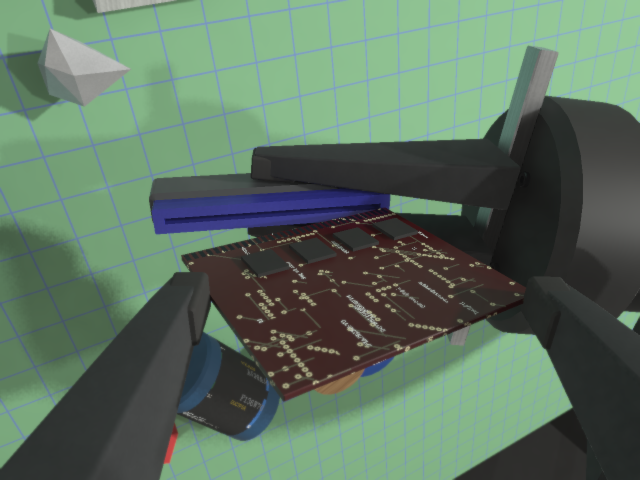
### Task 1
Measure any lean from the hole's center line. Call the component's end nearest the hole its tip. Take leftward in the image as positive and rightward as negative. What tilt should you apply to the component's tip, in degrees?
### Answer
-18°

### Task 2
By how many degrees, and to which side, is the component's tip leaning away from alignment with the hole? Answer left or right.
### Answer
18 degrees, left

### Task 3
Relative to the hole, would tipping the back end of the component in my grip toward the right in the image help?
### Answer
No

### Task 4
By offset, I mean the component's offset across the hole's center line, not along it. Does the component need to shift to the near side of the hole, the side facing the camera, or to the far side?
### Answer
near

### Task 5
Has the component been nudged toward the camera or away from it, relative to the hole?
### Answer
Away from it

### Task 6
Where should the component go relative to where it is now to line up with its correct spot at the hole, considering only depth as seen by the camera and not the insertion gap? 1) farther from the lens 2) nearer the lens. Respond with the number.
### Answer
2

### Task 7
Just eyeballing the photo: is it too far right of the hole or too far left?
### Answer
It's too far right.
